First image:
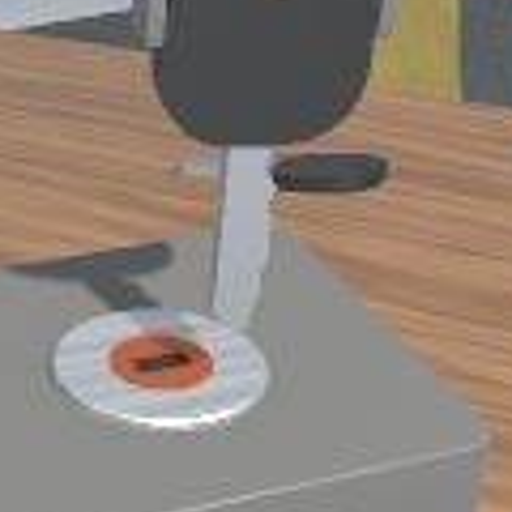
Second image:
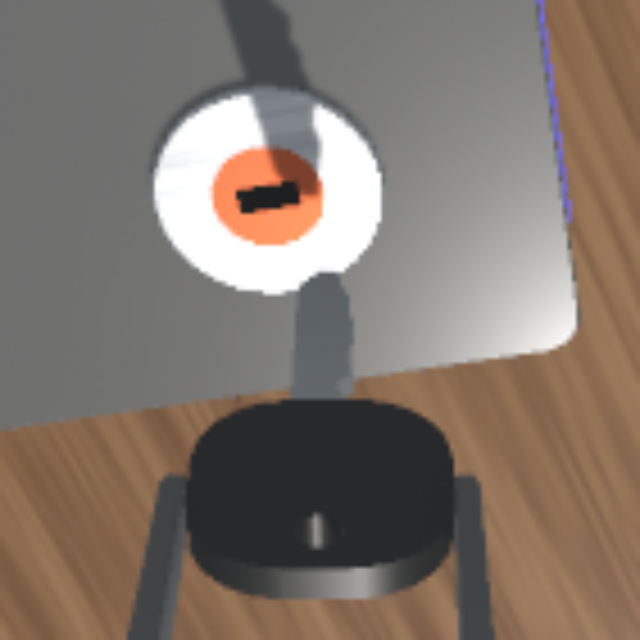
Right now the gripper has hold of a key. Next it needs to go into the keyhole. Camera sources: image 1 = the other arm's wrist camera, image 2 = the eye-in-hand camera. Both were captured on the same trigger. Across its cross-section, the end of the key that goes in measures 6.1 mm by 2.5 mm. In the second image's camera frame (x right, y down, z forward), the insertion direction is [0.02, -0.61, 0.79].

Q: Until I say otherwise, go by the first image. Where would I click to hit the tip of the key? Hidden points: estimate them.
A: [234, 325]
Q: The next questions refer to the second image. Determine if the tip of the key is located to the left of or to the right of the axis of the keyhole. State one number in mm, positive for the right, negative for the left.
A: 7.0
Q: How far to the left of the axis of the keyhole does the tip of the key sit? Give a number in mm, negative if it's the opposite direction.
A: -7.0
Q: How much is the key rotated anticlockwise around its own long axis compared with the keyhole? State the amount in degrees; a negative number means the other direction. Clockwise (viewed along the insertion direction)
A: -10
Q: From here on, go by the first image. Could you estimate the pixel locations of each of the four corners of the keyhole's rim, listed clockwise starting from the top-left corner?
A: [128, 361], [181, 351], [193, 364], [140, 374]
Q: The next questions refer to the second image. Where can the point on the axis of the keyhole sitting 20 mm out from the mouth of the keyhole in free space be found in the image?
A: [256, 301]
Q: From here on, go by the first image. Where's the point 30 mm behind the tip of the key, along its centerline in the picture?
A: [260, 83]
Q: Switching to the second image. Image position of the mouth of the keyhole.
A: [268, 197]
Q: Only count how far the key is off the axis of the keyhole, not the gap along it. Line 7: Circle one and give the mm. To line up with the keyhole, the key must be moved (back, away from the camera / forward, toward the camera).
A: Forward, toward the camera, 4.8 mm
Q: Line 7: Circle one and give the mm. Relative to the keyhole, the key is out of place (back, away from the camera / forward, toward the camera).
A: Back, away from the camera, 4.8 mm
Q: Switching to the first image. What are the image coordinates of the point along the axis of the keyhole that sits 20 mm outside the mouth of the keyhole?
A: [173, 209]
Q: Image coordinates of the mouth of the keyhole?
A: [161, 362]
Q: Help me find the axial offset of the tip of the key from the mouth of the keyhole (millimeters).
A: 7.6 mm
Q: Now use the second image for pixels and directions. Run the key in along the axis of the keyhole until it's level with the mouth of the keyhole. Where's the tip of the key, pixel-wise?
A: [330, 241]
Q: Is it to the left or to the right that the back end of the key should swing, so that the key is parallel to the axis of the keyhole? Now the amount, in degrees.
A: Left, 1°
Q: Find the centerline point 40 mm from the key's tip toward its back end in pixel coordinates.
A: [319, 531]
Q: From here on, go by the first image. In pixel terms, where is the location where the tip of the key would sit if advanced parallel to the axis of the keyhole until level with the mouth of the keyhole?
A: [228, 383]
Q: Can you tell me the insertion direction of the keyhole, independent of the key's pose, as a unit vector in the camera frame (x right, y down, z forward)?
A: [-0.12, 0.85, 0.51]
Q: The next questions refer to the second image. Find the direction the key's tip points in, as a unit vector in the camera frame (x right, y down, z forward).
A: [0.00, -0.60, 0.80]
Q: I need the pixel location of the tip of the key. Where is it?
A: [328, 280]
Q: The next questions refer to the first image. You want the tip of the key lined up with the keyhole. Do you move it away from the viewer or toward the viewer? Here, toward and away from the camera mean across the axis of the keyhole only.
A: Away
